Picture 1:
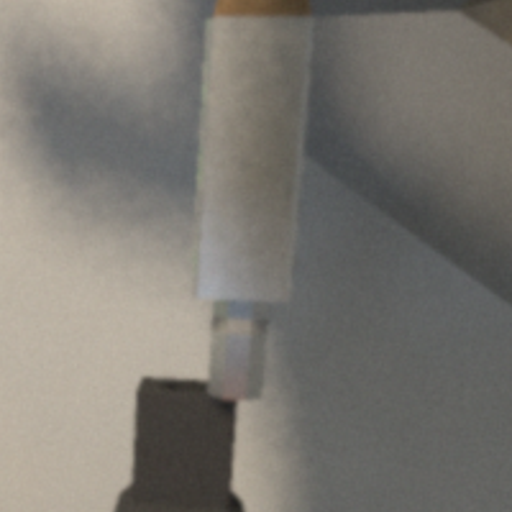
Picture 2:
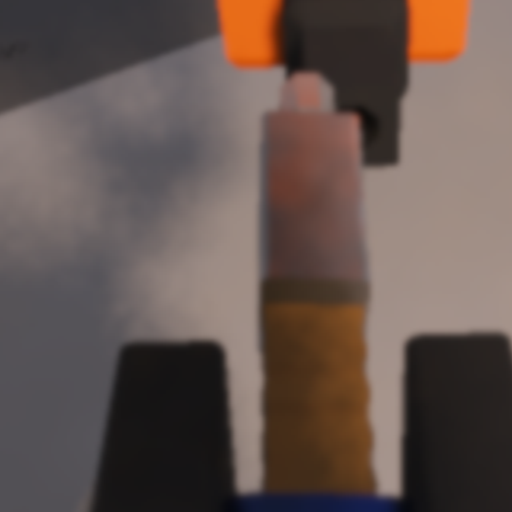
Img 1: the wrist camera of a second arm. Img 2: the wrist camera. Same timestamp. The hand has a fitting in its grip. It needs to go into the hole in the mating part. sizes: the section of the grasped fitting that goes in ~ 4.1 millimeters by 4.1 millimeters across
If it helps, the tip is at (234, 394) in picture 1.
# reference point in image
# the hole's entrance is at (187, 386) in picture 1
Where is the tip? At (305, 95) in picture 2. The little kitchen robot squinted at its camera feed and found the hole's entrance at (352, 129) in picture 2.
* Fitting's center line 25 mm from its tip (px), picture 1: (260, 42)
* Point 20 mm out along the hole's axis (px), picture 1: (201, 129)
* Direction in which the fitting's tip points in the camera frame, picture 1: [-0.03, 0.98, 0.22]
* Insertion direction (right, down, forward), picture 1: [-0.04, 0.98, 0.18]
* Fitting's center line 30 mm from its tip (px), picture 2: (314, 362)
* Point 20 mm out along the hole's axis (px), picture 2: (364, 302)
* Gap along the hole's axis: 0 mm
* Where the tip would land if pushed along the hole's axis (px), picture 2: (305, 93)
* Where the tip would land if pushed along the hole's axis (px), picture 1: (234, 397)
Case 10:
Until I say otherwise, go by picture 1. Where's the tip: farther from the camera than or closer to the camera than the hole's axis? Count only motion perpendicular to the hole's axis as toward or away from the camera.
Closer
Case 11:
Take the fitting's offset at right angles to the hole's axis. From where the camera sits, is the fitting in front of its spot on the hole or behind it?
in front
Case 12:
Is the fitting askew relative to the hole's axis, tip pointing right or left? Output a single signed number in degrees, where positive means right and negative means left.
0
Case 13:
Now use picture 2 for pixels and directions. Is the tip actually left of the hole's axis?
Yes
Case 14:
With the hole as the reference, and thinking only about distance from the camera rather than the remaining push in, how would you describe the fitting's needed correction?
Further from the camera
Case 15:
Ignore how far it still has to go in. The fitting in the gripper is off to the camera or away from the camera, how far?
To the camera, 4 mm.
